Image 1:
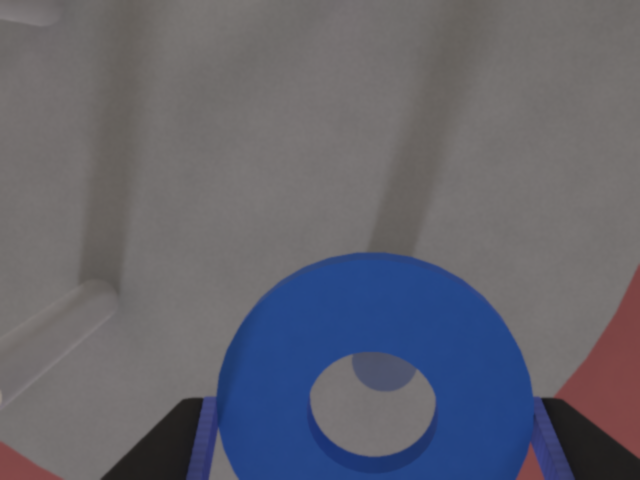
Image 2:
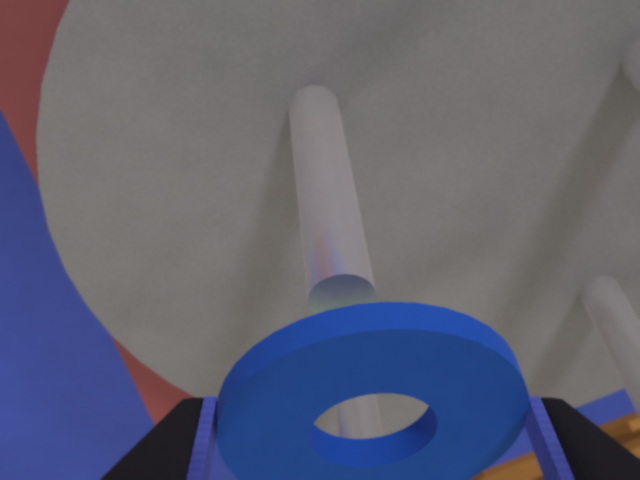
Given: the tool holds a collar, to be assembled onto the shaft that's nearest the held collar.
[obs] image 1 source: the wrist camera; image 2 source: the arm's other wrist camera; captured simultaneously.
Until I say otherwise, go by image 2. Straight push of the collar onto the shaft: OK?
Yes. It's lined up and straight, so guide it straight on.
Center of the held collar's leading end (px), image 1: [372, 399]
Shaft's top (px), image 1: [384, 361]
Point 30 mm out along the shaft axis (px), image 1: [386, 458]
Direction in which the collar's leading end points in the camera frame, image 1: [0.09, -0.21, 0.97]
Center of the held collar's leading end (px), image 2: [369, 403]
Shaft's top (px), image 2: [341, 298]
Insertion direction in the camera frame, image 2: [-0.08, -0.67, 0.74]
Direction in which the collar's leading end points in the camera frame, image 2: [-0.09, -0.67, 0.74]
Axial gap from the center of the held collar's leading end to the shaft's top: 18 mm
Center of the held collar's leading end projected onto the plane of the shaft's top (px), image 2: [353, 305]
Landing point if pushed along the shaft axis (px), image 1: [373, 350]
